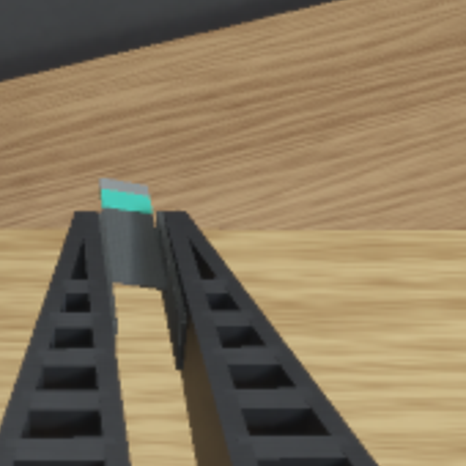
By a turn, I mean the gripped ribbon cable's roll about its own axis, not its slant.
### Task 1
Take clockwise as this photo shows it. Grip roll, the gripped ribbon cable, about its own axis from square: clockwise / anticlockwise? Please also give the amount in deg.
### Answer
Clockwise, 12°
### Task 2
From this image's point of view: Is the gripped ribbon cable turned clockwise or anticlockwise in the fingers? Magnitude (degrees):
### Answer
Clockwise, 12°
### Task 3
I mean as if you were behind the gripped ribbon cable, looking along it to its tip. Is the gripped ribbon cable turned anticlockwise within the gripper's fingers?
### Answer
No
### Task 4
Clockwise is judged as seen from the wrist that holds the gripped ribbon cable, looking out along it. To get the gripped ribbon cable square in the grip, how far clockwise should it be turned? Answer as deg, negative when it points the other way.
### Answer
-12
